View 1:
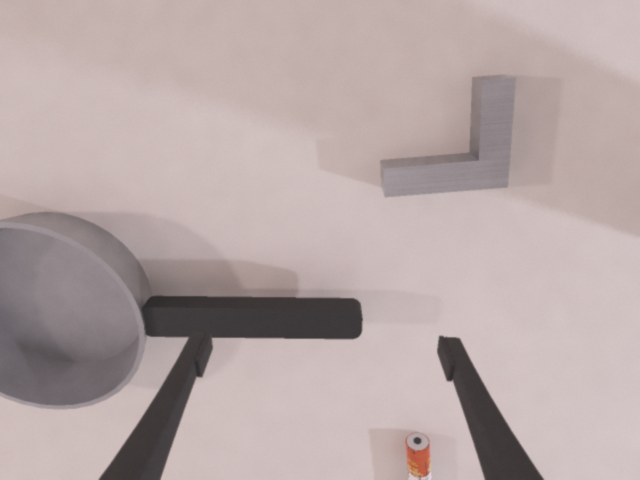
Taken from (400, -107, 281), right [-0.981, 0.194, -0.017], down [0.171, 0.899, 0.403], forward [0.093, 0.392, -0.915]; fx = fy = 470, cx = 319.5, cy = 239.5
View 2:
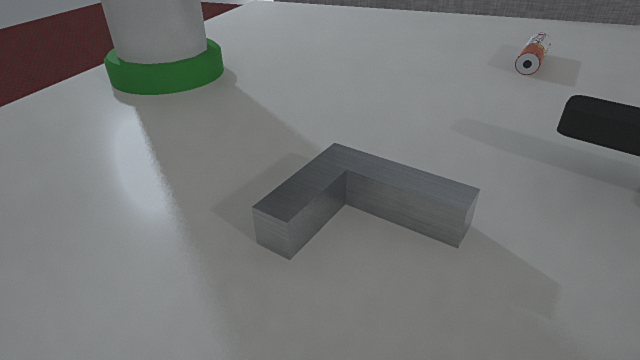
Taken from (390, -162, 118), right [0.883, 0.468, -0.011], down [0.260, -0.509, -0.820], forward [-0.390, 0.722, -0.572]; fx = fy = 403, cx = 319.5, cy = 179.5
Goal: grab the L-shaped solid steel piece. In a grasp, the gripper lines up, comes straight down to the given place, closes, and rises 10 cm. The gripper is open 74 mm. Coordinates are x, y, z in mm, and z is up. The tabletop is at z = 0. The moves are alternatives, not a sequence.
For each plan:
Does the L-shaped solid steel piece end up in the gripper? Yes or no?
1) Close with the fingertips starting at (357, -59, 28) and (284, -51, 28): No
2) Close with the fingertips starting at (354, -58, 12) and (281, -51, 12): Yes
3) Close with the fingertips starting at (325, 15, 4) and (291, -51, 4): No
